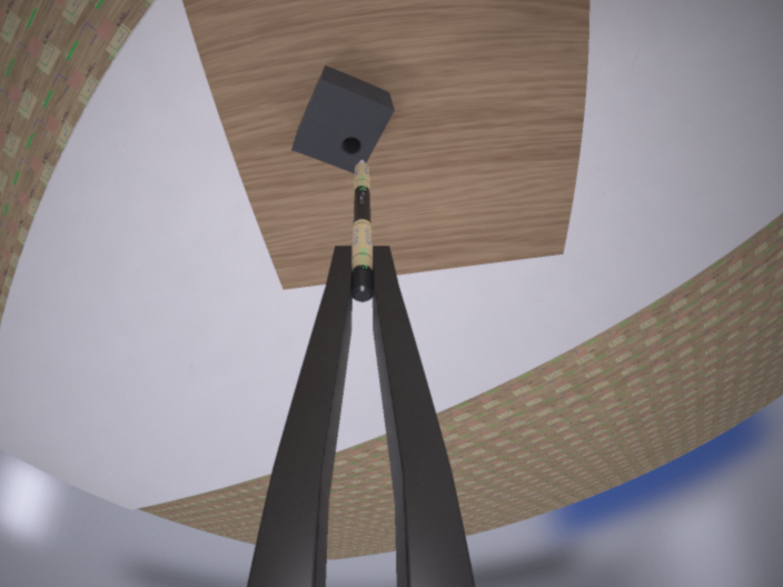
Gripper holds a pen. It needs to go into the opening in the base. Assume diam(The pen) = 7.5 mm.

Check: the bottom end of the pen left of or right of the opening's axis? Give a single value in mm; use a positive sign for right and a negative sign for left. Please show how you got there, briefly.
Leading end at [361, 159], opening at [351, 146]
Gap along the axis ≈ 18.3 mm
Pushed straight in, it lands at [361, 145]
Its miss has a component of 9.9 px right
Scale that way ≈ 1.72 px/mm
Offset = 9.9 / 1.72 = 5.8 mm
=> +5.8
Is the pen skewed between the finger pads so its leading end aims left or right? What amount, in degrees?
0 degrees
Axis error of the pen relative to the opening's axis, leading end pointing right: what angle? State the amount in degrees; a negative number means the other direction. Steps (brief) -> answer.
Leading end at [361, 159]
50 mm back along its center line: [362, 207]
If it were straight, that would be at [364, 208]
The difference has a component of 2.1 px left
At about 2.25 px/mm, that's 2.1 / 2.25 = 0.9 mm
Its back end leans asin(0.9 / 50) = 1° that way, so its leading end points right
=> +1
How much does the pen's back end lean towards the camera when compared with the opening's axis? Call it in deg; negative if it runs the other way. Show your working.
Leading end at [361, 159]
50 mm back along its center line: [362, 207]
If it were straight, that would be at [364, 208]
The difference has a component of 1.4 px closer to the camera
At about 1.88 px/mm, that's 1.4 / 1.88 = 0.7 mm
Its back end leans asin(0.7 / 50) = 1° that way, so its leading end points farther from the camera
=> +1
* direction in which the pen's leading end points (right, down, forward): [0.01, -0.68, 0.74]
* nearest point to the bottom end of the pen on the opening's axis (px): [351, 159]
